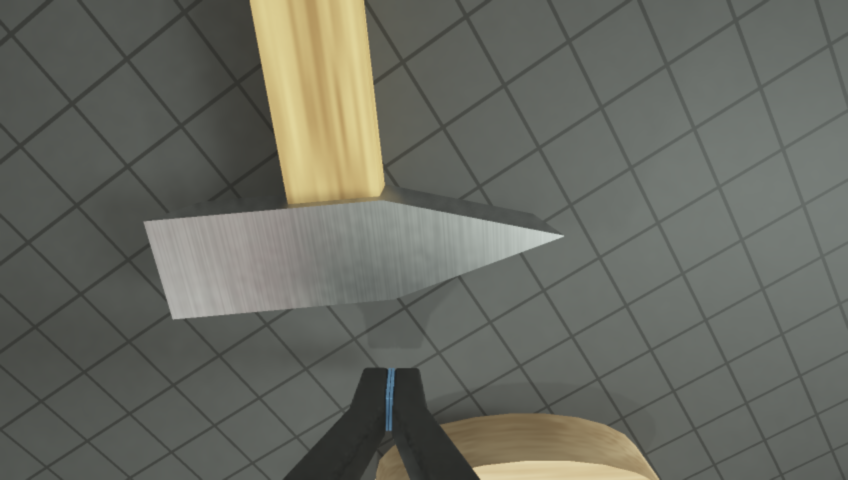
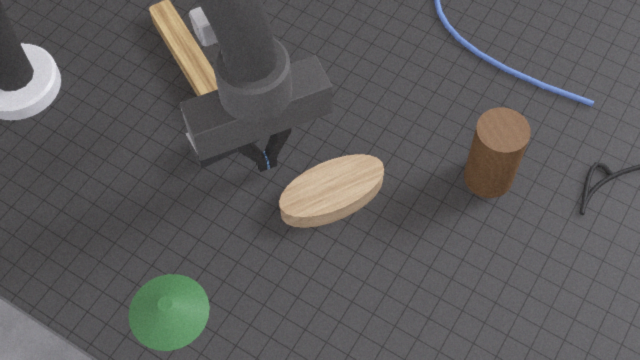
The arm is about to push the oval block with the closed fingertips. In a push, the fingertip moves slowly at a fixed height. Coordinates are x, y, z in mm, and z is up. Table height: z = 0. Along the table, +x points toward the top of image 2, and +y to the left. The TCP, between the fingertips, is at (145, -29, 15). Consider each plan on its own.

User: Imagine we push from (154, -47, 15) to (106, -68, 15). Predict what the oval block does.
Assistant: It slides, and turns counterclockwise by about 25° (seen from above).

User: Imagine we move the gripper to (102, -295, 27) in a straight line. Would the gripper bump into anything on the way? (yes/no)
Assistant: yes

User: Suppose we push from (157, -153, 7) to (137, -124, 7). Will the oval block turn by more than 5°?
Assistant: No

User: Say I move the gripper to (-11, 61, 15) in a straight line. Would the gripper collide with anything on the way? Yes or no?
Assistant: Yes

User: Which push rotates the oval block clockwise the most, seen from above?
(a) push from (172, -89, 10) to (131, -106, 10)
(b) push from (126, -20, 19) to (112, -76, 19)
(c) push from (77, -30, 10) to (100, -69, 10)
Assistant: (a)

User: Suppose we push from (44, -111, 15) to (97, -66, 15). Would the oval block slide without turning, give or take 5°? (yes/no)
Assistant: no

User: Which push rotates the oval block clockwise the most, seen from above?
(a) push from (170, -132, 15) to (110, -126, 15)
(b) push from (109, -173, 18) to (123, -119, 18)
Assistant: (a)

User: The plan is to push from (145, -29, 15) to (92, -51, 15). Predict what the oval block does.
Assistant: It slides, and turns counterclockwise by about 25° (seen from above).

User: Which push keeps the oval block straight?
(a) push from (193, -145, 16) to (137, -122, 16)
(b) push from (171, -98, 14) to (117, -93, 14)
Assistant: (b)
